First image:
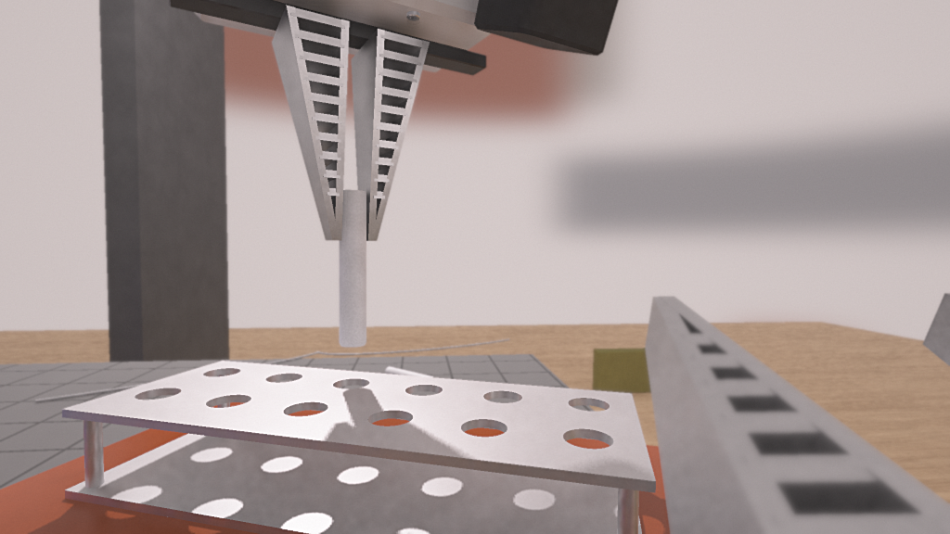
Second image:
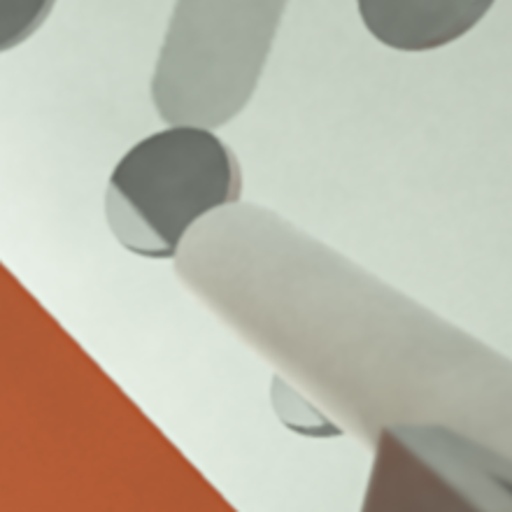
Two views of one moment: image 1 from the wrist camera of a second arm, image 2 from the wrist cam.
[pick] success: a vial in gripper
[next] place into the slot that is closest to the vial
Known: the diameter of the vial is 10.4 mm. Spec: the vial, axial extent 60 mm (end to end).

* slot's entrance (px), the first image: (351, 383)
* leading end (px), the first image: (352, 344)
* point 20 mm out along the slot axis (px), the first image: (351, 333)
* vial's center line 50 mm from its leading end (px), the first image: (352, 218)
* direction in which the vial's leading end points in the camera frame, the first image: [-0.01, 1.00, 0.05]
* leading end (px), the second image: (226, 252)
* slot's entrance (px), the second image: (172, 194)
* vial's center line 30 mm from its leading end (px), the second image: (411, 388)
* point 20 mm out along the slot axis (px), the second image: (264, 257)
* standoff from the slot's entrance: 15 mm
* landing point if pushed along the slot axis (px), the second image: (161, 205)
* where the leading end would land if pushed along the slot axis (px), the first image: (353, 382)

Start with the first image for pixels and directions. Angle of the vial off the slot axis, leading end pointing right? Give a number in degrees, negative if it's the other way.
-0.2

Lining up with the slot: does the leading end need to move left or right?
left

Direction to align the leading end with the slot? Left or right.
left

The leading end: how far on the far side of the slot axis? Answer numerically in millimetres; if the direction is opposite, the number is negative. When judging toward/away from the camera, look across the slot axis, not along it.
+1

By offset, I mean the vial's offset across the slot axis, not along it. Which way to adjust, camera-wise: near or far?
Near.

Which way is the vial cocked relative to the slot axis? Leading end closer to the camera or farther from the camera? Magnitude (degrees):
closer, 0.1°
